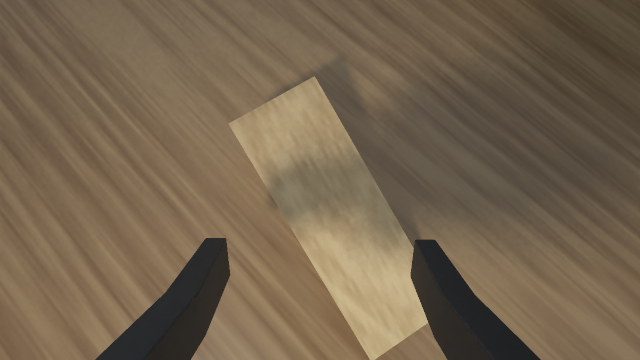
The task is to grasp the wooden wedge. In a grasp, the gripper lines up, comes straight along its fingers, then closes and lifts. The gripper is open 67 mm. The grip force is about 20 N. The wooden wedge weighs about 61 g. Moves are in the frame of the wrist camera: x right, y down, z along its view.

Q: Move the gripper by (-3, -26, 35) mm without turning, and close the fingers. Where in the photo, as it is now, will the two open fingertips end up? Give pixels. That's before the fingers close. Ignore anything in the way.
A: (241, 184) and (384, 185)

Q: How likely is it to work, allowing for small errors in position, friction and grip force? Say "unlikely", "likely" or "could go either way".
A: unlikely
